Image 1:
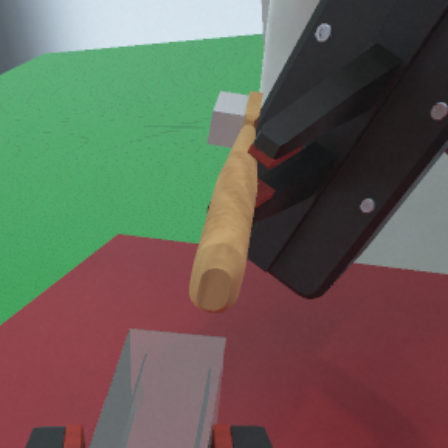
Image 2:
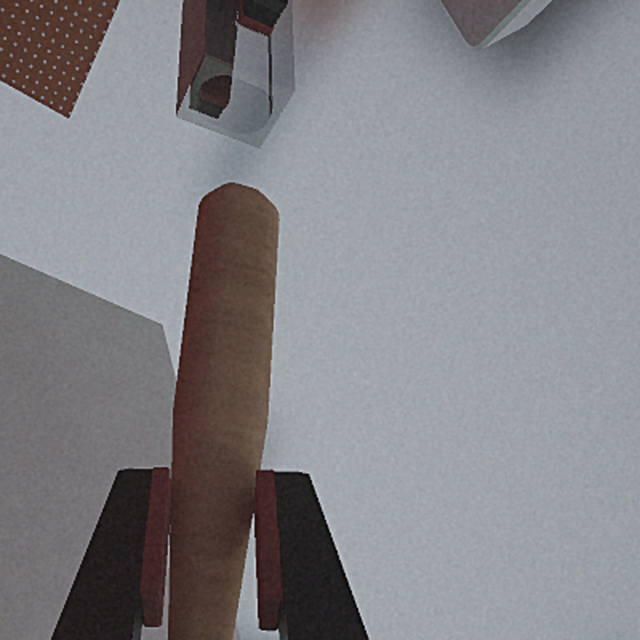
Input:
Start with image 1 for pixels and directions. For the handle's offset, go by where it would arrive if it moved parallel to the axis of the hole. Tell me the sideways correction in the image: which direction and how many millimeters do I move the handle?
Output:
Left, 3.0 mm
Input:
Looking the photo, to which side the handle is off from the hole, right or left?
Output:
Right
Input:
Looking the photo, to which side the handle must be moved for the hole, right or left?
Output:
Left
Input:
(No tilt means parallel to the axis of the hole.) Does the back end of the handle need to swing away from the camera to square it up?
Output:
No
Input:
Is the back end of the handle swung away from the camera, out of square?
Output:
Yes
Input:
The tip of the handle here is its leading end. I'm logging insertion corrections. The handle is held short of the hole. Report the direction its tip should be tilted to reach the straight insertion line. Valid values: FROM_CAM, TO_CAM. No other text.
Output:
FROM_CAM
